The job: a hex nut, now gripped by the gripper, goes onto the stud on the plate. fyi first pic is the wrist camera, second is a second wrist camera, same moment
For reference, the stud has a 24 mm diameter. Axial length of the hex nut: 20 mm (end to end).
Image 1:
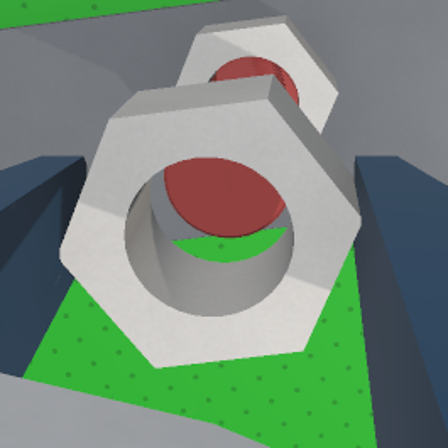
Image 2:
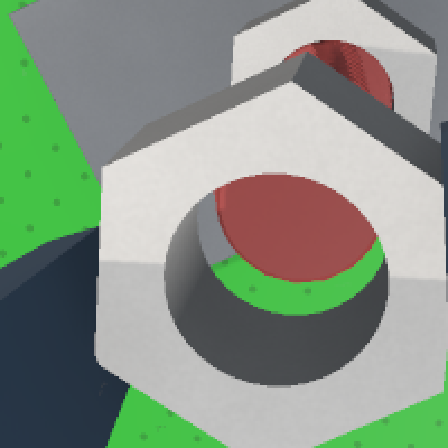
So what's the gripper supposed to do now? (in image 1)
It's lined up and straight, so push it straight on.
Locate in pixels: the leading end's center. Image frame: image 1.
(223, 194)
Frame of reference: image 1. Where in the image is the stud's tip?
(228, 178)
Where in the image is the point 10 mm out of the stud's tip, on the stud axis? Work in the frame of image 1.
(222, 195)
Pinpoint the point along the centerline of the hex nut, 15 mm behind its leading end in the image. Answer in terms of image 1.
(213, 225)
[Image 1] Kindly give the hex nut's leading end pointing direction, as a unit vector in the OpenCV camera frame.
[0.00, -0.22, 0.98]
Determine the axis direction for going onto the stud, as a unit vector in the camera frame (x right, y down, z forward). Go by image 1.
[0.00, -0.21, 0.98]
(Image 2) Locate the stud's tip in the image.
(300, 202)
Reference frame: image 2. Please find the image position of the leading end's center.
(294, 224)
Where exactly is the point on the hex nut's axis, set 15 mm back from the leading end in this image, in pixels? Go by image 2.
(281, 265)
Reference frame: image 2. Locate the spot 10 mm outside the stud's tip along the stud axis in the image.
(293, 226)
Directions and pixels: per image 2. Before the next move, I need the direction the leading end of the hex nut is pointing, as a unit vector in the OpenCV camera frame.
[0.00, -0.21, 0.98]
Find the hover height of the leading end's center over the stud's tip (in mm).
9.2
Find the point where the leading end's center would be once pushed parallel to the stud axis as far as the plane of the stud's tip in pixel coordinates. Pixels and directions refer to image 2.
(300, 202)
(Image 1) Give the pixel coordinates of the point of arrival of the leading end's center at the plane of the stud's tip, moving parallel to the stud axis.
(228, 178)
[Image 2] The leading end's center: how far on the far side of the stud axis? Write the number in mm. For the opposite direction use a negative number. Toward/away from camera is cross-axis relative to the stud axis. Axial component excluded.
0.0
